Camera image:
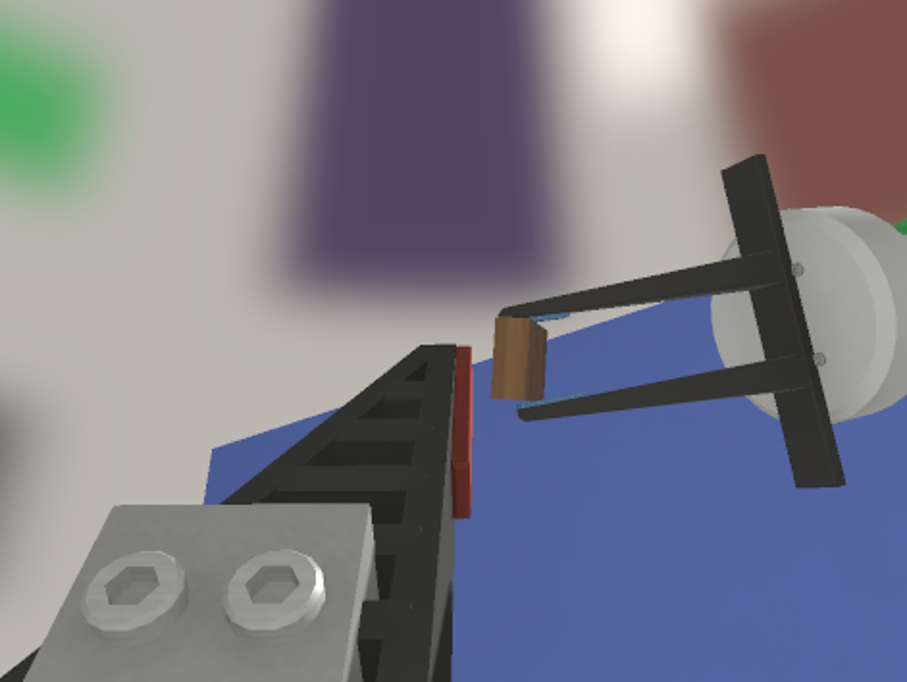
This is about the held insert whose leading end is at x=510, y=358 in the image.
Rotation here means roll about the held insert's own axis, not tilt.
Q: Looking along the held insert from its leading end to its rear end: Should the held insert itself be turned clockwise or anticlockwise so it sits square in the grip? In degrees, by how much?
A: 15° anticlockwise
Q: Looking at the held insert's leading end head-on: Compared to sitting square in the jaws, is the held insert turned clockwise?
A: yes
